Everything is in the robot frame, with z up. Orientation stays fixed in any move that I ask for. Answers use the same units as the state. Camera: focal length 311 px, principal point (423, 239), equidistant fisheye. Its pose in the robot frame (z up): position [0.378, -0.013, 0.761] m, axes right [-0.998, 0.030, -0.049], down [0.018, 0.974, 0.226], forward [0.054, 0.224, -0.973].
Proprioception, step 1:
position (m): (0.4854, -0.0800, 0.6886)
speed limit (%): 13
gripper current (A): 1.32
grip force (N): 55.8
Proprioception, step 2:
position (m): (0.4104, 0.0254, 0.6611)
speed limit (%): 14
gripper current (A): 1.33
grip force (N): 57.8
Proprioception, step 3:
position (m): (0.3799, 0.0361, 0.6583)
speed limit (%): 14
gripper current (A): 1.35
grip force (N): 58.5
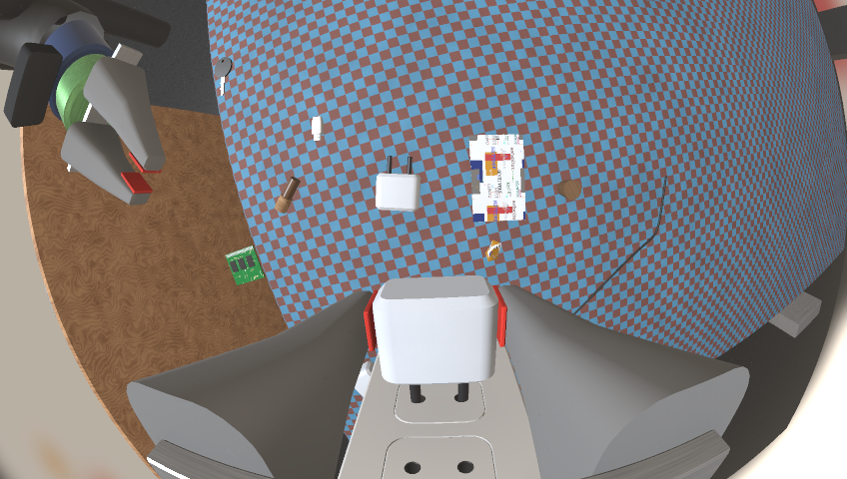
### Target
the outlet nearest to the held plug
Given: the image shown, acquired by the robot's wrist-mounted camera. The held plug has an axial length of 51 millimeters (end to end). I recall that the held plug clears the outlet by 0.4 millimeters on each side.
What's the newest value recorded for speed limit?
14%

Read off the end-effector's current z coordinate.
0.6583

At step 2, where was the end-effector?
(0.4104, 0.0254, 0.6611)

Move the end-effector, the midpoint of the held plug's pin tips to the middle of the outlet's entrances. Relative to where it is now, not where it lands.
(0.0000, 0.0105, -0.0127)
